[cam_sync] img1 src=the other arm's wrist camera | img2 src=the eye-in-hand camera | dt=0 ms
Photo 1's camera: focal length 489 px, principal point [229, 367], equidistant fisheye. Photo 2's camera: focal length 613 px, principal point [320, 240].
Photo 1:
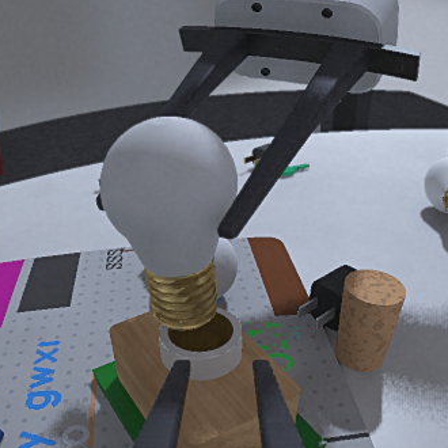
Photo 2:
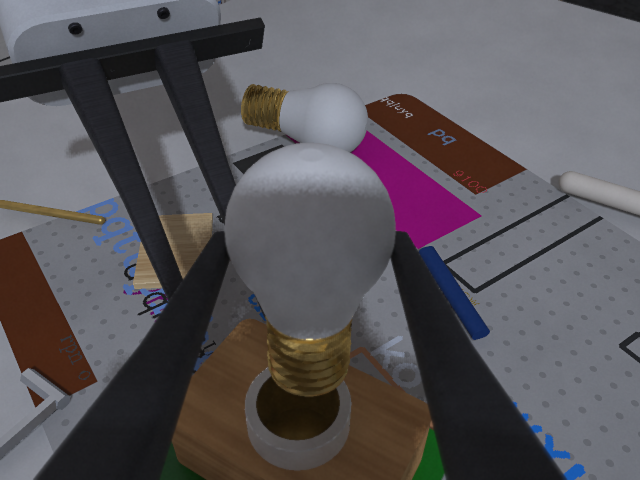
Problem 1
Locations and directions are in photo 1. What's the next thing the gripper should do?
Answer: Tilt the held object's tail end 3.2° right and 4.1° farther from the camera, pivoting on its bottom. Shift the held object 6 mm right and 3 mm farther from the camera. Then guide it straight in.
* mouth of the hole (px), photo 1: [200, 329]
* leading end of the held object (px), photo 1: [185, 309]
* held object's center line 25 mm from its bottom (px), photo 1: [178, 257]
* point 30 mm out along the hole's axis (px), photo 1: [197, 267]
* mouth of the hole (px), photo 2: [298, 401]
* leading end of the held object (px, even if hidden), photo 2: [308, 365]
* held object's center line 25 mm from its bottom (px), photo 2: [309, 308]
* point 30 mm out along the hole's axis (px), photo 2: [296, 345]
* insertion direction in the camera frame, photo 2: [-0.01, 0.73, 0.68]
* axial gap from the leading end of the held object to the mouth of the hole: 13 mm
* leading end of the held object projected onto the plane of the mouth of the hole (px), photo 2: [308, 388]
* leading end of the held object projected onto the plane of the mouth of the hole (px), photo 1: [187, 334]

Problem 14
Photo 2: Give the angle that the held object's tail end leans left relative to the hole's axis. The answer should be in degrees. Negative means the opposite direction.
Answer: -0.8
